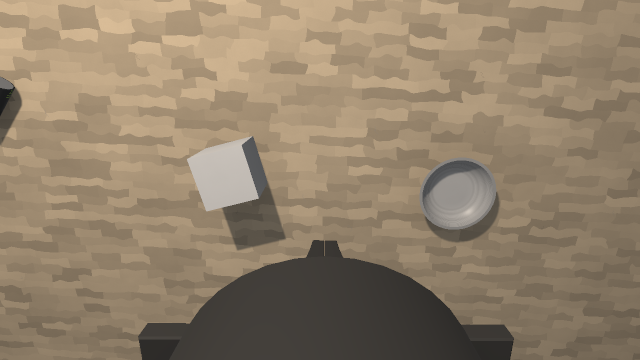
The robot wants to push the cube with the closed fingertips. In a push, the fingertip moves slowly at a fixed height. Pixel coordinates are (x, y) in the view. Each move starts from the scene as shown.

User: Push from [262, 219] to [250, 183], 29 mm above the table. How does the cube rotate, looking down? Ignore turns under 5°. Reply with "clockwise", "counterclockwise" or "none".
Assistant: counterclockwise

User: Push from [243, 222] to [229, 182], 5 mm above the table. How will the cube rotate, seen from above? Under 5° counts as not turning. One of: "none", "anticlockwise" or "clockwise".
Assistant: clockwise

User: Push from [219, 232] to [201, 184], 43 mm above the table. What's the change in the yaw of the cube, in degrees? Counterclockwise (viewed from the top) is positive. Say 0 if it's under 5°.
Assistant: -35
